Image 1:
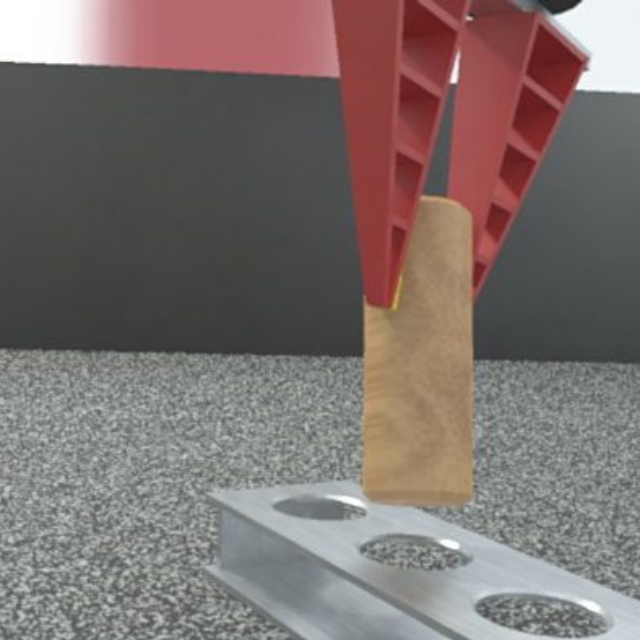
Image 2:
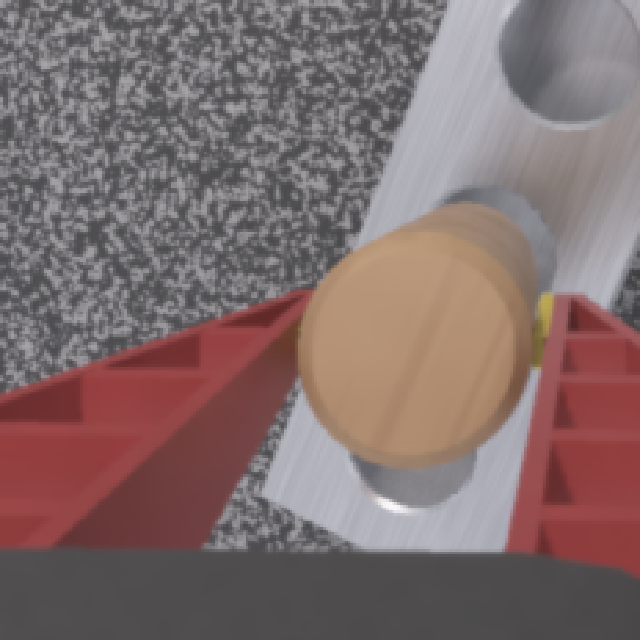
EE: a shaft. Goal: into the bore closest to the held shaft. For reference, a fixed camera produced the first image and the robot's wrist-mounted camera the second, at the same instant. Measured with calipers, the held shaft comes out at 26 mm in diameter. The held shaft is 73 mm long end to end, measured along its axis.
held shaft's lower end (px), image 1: (416, 503)
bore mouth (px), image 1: (413, 550)
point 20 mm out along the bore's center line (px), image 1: (419, 470)
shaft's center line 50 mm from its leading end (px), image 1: (417, 301)
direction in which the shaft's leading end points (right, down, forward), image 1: [-0.04, 0.98, -0.18]
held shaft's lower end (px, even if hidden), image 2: (464, 276)
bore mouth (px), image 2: (484, 256)
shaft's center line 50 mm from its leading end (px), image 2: (435, 319)
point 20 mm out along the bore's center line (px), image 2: (447, 292)
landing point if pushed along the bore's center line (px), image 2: (485, 256)
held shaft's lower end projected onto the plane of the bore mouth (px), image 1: (413, 550)

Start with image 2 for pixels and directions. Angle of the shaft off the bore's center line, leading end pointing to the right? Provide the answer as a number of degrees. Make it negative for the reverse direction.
-15

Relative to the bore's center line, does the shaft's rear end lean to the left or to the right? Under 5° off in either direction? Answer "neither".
right

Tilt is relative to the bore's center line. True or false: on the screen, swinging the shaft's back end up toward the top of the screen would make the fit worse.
True

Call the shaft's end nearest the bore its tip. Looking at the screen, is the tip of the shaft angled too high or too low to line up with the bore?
Too low

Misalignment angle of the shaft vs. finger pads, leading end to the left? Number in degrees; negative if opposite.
3

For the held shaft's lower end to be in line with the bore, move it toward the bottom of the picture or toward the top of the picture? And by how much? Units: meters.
down, 0.0001 m

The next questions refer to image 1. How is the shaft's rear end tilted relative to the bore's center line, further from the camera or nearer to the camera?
further

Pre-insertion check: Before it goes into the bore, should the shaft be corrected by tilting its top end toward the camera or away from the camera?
Its top end should be tilted 19° toward the camera.
